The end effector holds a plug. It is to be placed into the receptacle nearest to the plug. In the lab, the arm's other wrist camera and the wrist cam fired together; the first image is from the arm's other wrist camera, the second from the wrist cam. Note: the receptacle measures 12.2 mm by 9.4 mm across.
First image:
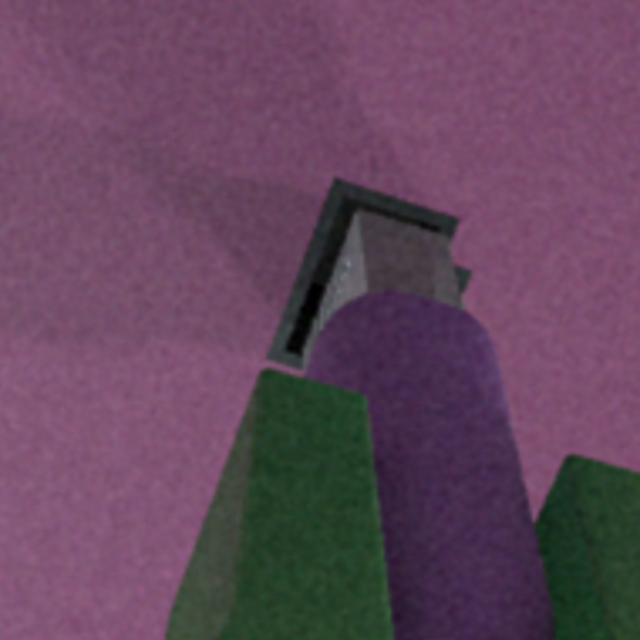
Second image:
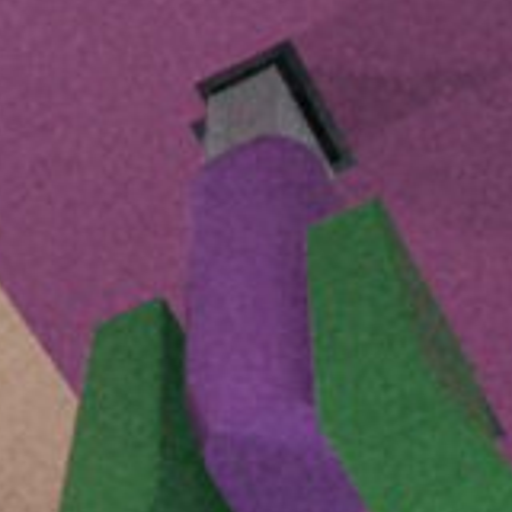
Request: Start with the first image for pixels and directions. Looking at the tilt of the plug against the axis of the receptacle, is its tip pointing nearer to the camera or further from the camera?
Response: Nearer
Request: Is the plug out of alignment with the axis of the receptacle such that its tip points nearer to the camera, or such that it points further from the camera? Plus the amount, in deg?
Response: 4 deg nearer
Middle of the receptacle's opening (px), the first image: (361, 289)
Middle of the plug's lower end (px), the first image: (374, 293)
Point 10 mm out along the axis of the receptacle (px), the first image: (369, 347)
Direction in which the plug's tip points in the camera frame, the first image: [-0.05, -0.53, 0.84]
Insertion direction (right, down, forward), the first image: [-0.05, -0.47, 0.88]
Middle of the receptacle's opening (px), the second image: (277, 124)
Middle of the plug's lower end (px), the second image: (270, 134)
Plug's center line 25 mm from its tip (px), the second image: (277, 280)
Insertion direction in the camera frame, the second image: [-0.02, -0.65, 0.76]
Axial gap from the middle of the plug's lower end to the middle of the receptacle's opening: 0.6 mm
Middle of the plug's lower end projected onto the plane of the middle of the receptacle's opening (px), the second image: (270, 130)
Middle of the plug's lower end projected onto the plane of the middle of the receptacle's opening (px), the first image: (373, 290)
